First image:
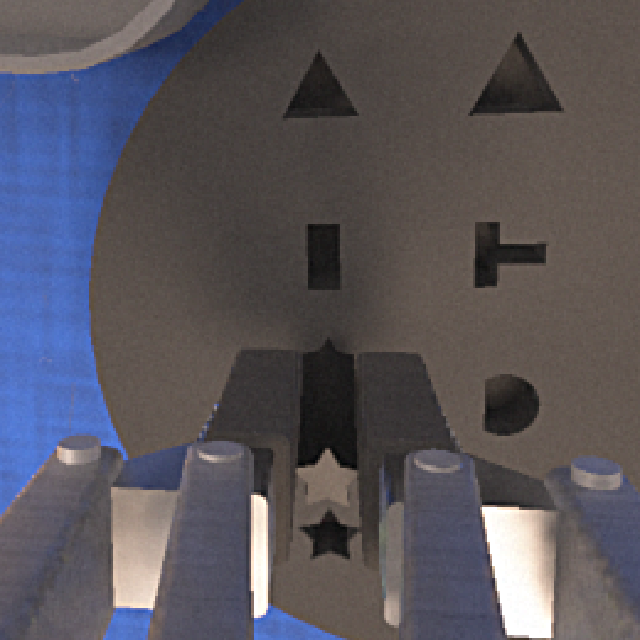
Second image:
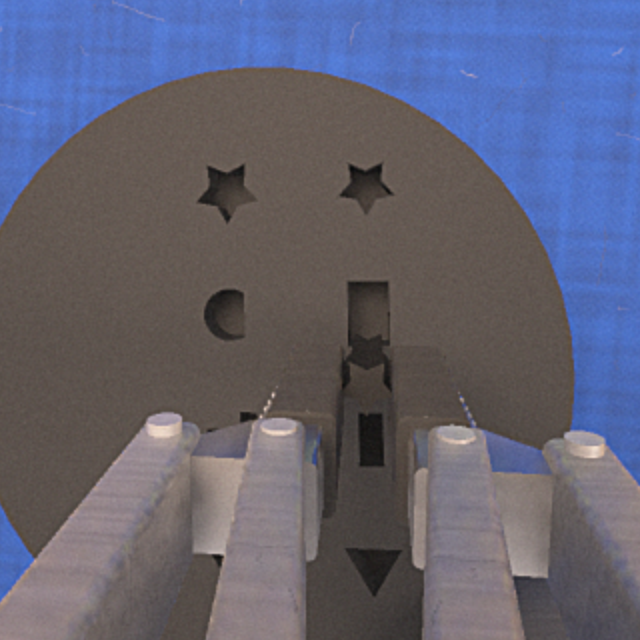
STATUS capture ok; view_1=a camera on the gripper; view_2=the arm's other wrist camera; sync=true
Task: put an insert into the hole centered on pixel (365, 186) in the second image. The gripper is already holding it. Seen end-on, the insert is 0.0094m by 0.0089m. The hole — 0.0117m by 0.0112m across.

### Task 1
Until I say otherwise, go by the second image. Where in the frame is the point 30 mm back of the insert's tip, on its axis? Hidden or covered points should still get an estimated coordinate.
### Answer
[366, 376]

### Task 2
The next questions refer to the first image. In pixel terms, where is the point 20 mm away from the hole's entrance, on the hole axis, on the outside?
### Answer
[330, 608]

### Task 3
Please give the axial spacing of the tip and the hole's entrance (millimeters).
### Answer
0 mm

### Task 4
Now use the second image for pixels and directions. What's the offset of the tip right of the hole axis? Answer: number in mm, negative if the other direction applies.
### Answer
0

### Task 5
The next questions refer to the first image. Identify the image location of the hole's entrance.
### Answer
[330, 536]

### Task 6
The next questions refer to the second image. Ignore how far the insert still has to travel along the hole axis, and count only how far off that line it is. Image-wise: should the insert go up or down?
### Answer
Up

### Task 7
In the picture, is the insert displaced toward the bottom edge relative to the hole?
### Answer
Yes

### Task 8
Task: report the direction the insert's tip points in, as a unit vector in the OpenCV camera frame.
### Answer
[0.14, -0.02, 0.99]

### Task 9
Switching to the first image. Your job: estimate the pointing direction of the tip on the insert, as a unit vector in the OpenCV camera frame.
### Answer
[0.13, -0.29, 0.95]

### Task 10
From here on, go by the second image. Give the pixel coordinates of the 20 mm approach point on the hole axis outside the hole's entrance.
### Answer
[365, 178]

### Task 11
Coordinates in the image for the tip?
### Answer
[367, 351]

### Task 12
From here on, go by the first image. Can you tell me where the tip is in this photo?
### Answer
[328, 362]

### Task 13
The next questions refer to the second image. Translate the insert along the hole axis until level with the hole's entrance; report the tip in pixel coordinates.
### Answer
[367, 351]

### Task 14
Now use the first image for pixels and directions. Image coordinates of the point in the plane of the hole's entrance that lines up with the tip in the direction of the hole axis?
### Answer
[328, 362]

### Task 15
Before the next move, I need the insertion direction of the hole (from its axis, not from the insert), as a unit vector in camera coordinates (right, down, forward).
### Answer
[0.13, -0.29, 0.95]
